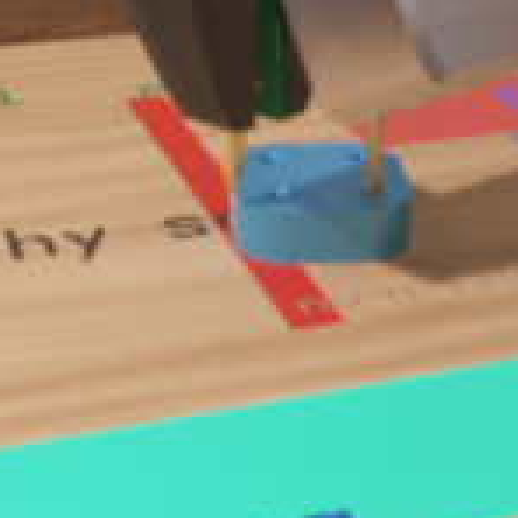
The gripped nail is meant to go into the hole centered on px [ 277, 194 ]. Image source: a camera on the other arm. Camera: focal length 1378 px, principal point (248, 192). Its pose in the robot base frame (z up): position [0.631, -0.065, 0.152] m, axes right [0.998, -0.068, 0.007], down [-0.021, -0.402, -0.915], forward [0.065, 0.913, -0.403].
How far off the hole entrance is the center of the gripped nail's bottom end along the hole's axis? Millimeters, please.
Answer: 2 mm
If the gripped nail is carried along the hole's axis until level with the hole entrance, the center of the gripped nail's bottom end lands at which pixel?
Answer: (229, 203)
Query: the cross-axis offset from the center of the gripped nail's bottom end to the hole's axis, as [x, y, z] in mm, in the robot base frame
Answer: [10.3, 4.0, 0.0]
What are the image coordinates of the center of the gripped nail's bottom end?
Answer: (229, 195)
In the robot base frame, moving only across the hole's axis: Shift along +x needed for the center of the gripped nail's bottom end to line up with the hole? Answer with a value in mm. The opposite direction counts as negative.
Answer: 10
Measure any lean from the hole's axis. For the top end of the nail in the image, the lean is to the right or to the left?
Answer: right
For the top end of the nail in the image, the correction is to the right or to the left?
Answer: left
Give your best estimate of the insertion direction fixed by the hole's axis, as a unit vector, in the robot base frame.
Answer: [0.00, 0.00, -1.00]
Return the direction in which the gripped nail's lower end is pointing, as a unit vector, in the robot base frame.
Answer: [-0.12, 0.19, -0.97]
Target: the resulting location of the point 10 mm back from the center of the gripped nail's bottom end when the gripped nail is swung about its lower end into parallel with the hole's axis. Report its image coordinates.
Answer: (229, 150)
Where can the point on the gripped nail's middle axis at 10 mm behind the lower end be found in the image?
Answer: (235, 155)
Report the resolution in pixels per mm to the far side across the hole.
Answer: 1.9
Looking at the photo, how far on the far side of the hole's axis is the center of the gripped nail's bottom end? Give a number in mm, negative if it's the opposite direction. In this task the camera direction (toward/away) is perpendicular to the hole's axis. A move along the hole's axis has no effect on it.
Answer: -5
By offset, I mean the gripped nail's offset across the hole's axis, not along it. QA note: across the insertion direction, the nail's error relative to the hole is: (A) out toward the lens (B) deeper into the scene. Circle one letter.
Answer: A
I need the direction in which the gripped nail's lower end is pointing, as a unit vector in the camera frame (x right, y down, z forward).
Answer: [-0.14, 0.82, 0.56]
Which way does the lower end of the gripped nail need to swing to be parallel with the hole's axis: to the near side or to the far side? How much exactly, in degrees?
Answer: Hard to tell from this view: probably between 28° to the near side and 1° to the far side. A closer look or another angle would help.
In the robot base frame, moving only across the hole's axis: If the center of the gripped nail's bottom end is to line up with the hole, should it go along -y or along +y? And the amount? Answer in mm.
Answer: 4 mm +y
